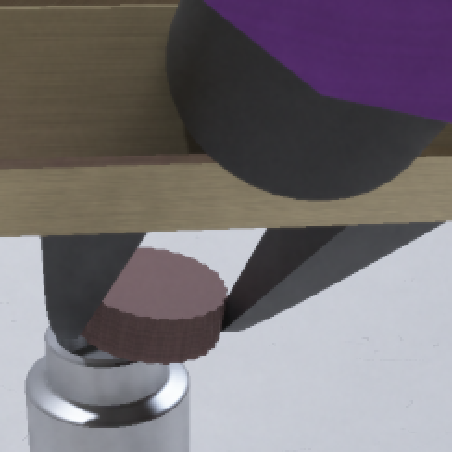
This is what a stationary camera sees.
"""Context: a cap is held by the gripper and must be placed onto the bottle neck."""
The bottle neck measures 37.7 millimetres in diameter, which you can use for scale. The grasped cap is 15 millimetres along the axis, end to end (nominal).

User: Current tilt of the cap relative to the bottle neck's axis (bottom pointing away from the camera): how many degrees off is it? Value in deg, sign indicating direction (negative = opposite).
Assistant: 0
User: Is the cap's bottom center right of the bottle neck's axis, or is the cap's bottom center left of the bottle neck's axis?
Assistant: Right
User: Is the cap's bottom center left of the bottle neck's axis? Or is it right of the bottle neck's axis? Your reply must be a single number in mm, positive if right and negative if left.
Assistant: +12.1
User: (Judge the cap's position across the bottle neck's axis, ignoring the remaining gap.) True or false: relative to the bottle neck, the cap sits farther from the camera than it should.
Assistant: False
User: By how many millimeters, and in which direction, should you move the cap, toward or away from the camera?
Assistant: 10.6 mm away from the camera
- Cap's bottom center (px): (145, 324)
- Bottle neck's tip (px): (105, 332)
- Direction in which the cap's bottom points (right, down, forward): [-0.11, 0.85, 0.52]
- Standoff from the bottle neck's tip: 8.7 mm
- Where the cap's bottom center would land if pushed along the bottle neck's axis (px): (146, 349)
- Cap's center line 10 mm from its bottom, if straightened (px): (145, 295)
